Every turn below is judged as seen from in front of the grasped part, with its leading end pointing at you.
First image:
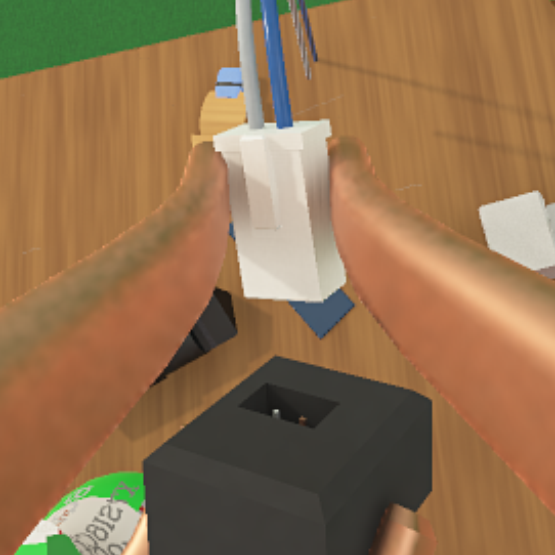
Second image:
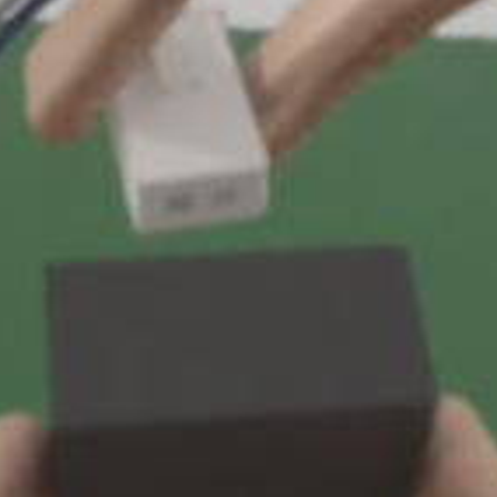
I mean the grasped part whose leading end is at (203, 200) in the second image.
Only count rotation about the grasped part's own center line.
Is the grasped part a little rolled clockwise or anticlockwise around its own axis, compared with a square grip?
Anticlockwise
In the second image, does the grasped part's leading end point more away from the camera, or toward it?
Toward
